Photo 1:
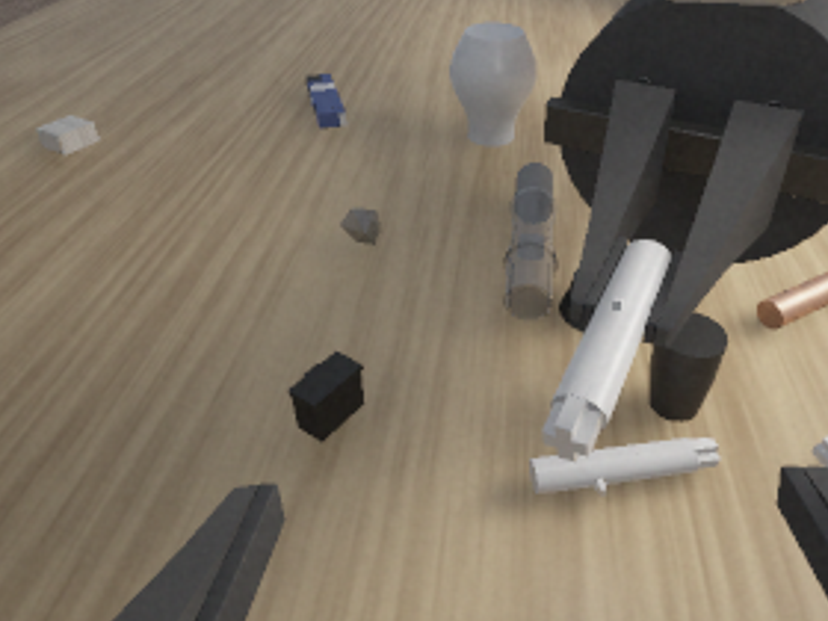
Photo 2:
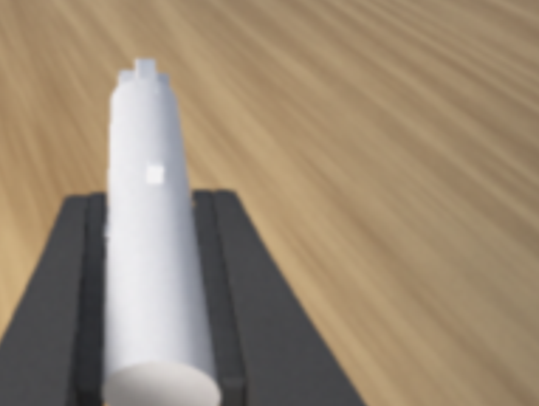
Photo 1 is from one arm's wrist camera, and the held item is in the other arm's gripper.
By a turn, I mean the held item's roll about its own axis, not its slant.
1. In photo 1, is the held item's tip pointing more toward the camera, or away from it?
toward

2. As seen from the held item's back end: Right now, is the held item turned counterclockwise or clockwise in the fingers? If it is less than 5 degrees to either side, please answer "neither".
clockwise

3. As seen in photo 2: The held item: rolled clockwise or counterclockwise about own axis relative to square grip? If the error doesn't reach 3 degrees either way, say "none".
clockwise

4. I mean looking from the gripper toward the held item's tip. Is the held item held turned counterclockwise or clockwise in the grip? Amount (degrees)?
clockwise, 8 degrees

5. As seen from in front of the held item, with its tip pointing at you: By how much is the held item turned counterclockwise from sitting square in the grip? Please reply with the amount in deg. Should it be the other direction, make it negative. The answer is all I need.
8

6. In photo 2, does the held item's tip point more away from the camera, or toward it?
away
